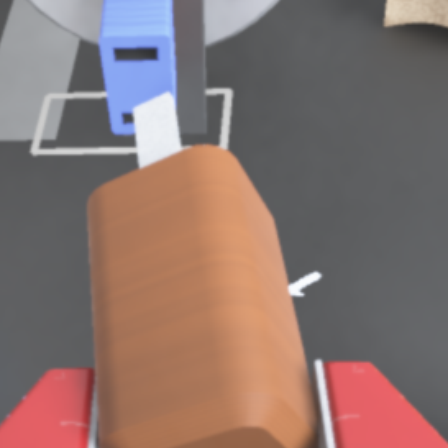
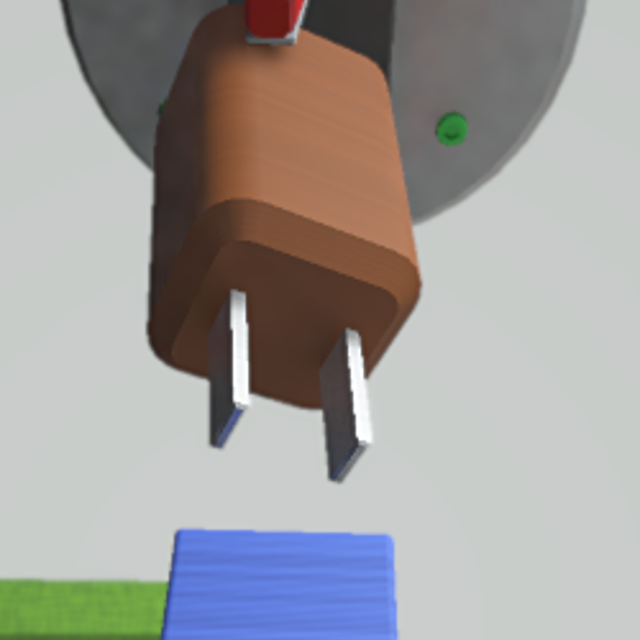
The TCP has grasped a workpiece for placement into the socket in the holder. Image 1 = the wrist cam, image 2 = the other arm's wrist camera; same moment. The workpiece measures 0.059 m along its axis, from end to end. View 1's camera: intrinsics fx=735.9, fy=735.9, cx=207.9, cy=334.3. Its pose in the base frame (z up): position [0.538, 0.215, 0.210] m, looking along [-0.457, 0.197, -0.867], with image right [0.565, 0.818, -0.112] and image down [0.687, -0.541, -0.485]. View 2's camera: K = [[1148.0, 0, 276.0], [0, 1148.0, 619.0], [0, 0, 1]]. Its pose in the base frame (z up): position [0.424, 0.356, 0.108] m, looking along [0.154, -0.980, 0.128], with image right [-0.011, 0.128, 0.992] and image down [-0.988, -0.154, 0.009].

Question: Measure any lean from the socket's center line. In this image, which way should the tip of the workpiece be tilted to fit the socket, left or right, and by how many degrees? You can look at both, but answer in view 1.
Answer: Right, 6 degrees
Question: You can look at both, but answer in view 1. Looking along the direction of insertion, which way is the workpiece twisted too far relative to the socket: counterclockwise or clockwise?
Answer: counterclockwise
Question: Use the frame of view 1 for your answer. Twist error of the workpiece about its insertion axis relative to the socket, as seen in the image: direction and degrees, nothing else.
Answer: counterclockwise 24°
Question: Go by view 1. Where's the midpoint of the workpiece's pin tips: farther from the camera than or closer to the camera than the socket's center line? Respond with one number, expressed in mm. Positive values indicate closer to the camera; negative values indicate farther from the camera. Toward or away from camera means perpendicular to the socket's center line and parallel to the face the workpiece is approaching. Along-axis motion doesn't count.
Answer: 0.8
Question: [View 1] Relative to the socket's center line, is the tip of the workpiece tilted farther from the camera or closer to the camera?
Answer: closer
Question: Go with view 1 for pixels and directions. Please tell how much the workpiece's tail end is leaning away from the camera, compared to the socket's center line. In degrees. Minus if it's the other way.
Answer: 4
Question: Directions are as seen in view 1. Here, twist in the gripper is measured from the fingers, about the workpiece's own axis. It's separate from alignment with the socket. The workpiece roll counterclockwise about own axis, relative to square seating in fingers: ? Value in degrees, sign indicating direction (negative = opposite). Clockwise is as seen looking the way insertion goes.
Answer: 24
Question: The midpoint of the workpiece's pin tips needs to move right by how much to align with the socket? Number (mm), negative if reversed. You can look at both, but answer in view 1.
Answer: -5.5
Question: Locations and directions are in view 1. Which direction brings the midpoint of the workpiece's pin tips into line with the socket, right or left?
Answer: left
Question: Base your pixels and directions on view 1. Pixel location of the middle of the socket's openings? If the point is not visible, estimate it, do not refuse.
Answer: x=139, y=87
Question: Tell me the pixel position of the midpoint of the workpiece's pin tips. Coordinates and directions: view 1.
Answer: x=171, y=128
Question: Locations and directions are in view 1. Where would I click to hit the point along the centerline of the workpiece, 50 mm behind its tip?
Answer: x=210, y=402
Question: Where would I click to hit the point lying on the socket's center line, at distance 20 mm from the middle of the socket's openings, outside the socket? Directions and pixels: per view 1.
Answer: x=135, y=165
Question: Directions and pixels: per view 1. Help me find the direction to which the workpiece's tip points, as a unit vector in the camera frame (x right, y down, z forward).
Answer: [-0.13, -0.84, 0.52]
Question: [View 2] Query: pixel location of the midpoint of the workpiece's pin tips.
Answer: x=290, y=447
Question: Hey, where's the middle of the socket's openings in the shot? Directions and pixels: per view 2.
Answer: x=283, y=576
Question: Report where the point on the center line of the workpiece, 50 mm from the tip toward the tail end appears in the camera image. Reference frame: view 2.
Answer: x=271, y=148
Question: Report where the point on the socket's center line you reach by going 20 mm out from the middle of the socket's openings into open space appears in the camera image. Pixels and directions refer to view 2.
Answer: x=290, y=436
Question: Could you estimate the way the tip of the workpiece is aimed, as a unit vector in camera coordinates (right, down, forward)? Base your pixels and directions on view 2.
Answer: [0.04, 0.81, -0.59]
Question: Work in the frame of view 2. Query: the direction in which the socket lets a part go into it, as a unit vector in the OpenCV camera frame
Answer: [-0.04, 0.75, -0.66]
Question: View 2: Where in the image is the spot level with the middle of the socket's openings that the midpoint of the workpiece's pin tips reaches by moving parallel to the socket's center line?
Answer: x=286, y=532
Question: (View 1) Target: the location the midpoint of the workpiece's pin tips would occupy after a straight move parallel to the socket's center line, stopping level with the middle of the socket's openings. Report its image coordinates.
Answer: x=171, y=85
